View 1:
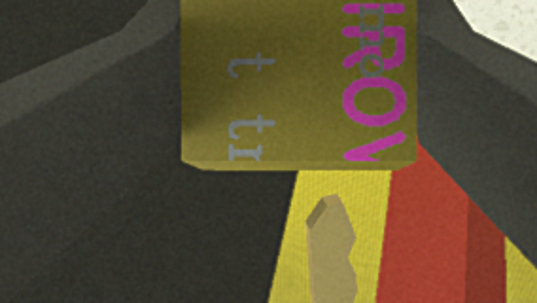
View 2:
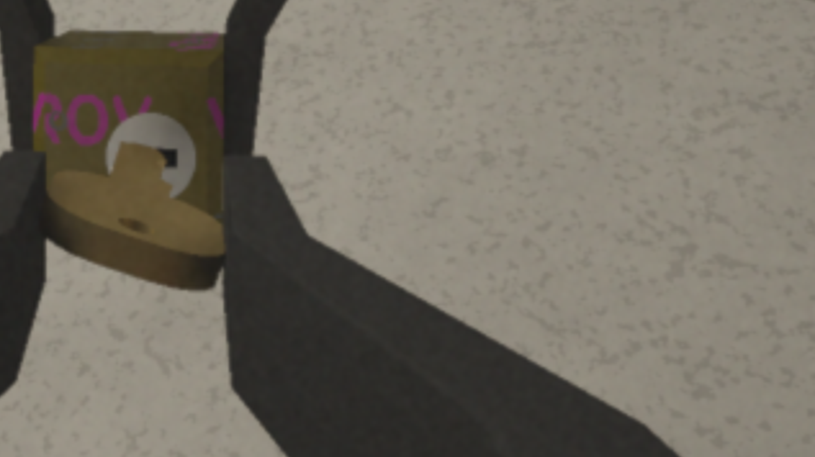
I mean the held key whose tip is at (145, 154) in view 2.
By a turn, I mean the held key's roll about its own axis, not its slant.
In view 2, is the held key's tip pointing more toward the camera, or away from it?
away
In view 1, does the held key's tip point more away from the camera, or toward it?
toward
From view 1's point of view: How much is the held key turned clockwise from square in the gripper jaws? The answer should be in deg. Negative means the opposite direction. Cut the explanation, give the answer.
-17
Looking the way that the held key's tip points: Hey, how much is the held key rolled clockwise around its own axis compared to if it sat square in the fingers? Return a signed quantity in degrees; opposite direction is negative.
17
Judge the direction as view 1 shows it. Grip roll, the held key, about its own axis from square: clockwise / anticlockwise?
anticlockwise
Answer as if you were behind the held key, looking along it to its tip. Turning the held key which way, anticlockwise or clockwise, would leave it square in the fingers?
anticlockwise
